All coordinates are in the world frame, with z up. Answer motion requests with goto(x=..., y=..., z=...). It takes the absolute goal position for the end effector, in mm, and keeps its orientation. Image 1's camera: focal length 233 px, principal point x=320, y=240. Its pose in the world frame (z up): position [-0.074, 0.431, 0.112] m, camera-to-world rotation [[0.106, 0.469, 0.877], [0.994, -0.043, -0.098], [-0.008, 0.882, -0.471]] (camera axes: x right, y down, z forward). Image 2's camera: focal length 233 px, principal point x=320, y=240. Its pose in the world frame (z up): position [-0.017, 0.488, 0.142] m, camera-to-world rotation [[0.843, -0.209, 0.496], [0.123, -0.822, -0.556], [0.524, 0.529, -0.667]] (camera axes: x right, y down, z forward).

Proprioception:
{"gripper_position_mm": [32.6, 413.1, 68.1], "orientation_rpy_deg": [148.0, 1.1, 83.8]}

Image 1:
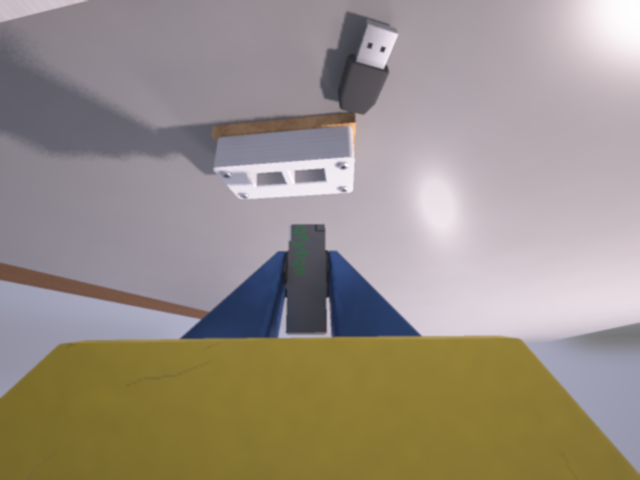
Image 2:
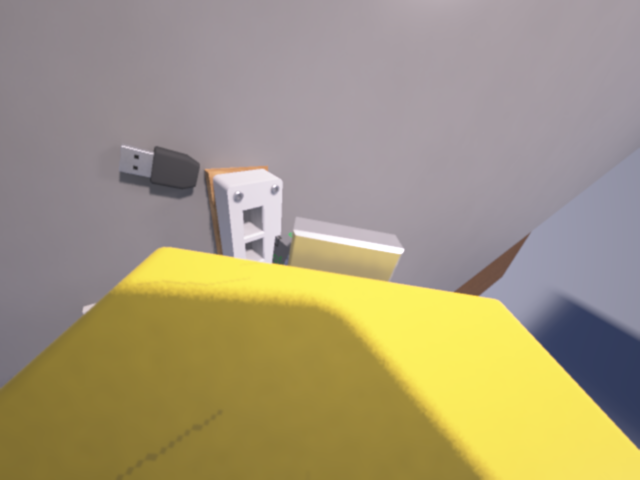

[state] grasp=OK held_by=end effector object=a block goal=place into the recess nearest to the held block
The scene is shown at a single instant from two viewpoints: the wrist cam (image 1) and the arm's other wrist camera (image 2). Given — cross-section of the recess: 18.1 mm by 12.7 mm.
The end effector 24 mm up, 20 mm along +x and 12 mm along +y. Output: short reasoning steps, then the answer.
Now at [32.6, 413.1, 68.1]
Move by [20.0, 12.0, 24.0]
x: 32.6 + 20.0 = 52.6
y: 413.1 + 12.0 = 425.1
z: 68.1 + 24.0 = 92.1
=> goto(x=52.6, y=425.1, z=92.1)

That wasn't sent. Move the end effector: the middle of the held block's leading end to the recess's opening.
goto(x=27.5, y=413.2, z=39.0)
